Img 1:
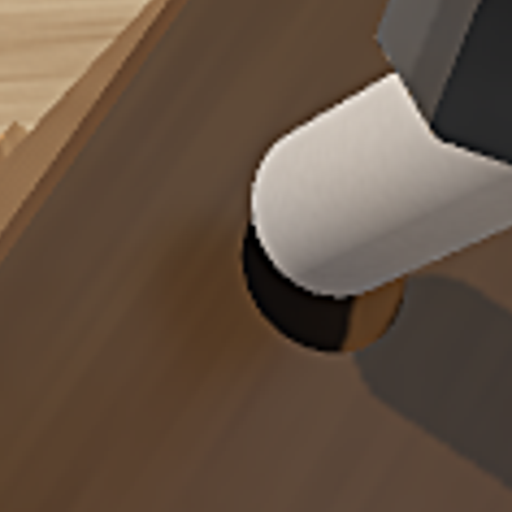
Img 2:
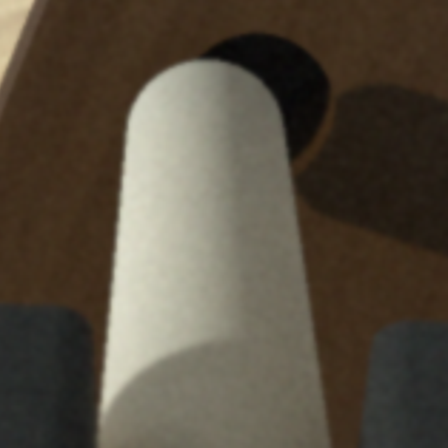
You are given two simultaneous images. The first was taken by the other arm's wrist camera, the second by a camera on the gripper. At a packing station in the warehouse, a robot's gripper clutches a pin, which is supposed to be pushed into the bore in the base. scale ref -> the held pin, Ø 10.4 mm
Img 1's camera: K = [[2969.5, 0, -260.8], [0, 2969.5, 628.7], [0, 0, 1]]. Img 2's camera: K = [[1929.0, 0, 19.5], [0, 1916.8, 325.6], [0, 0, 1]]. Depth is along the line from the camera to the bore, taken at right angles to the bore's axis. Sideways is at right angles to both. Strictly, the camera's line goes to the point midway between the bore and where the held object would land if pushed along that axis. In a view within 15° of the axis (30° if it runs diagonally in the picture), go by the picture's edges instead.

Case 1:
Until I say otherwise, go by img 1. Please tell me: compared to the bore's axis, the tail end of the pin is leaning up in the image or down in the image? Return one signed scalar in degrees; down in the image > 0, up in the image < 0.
6.0
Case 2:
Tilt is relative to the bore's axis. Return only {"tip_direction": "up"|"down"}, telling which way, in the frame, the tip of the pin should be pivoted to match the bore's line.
{"tip_direction": "down"}
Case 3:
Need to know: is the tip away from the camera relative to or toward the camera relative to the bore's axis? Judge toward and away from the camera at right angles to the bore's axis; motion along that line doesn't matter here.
toward
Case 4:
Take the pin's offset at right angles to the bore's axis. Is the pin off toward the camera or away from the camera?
toward the camera
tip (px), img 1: (332, 210)
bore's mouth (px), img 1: (324, 268)
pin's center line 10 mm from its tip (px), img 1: (415, 167)
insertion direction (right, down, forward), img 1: [-0.27, 0.23, 0.94]
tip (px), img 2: (205, 135)
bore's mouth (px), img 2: (255, 111)
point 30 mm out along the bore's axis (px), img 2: (254, 205)
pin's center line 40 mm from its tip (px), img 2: (211, 390)
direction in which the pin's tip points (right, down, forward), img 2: [0.08, -0.40, 0.91]
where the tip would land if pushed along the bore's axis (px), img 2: (207, 114)
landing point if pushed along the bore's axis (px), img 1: (274, 256)
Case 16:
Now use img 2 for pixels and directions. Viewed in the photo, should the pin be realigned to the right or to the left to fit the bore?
Right
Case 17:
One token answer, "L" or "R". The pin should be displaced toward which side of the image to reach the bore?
R
